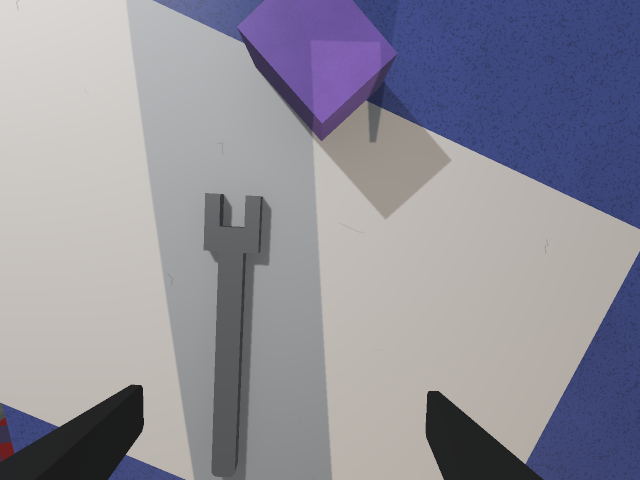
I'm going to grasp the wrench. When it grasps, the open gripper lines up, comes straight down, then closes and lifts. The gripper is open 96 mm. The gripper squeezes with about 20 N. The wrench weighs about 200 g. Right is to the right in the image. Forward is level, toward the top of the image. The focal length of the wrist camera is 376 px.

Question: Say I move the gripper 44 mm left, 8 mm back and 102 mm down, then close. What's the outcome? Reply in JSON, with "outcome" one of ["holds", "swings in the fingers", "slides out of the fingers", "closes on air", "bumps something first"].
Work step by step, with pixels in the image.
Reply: Open fingertips: (149, 329) and (306, 333)
Their height above the table: 5 mm
Way in: clear.
The fingers overlap it by 4 mm from their tips.
Width at the pads: 14 mm
Once gripped, the pads press on it head-on.
Weight: about 200 g
Center of mass: (229, 325), 4 mm horizontally from the middle of where it's gripped
The pads can hold that.
Answer: {"outcome": "holds"}
